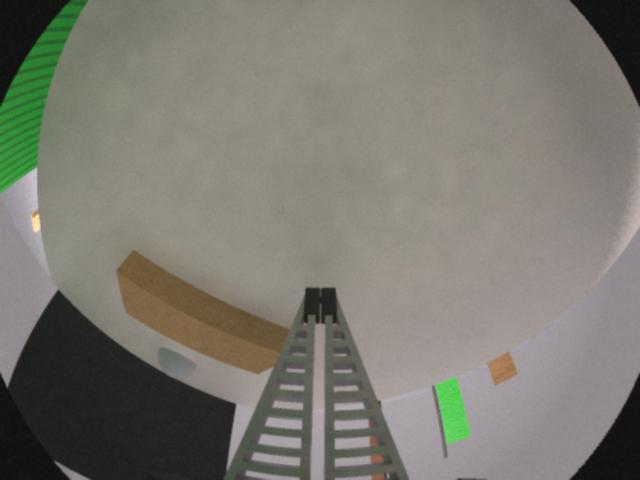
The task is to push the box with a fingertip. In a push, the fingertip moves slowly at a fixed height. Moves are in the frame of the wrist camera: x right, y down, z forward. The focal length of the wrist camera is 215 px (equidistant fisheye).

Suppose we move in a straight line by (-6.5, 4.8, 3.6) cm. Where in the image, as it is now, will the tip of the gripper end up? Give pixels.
(236, 337)

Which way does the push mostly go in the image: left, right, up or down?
left

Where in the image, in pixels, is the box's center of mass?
(199, 325)

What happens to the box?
It slides, and turns clockwise by about 15° (seen from above).
